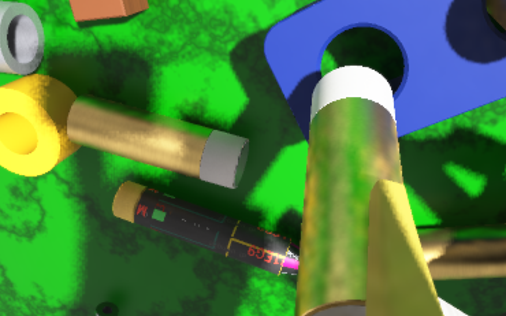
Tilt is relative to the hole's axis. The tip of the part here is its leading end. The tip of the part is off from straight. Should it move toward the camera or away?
away
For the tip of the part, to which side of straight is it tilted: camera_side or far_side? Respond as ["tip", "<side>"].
["tip", "camera_side"]
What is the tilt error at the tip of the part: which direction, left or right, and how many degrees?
Left, 8°
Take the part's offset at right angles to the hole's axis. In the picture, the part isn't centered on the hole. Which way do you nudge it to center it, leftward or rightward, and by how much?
Rightward, 0.6 mm
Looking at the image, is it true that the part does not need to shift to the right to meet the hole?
No
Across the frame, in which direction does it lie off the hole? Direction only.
left
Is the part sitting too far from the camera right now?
Yes
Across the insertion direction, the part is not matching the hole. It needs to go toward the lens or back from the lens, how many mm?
Toward the lens, 5.0 mm.
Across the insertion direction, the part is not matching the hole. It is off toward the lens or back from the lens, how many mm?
Back from the lens, 5.0 mm.
